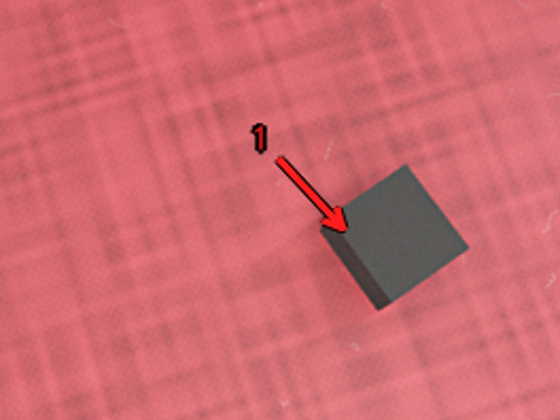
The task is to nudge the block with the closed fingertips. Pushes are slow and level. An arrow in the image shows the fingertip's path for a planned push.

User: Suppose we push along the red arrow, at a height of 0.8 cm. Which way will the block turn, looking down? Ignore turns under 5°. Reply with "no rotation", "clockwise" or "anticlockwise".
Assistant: anticlockwise
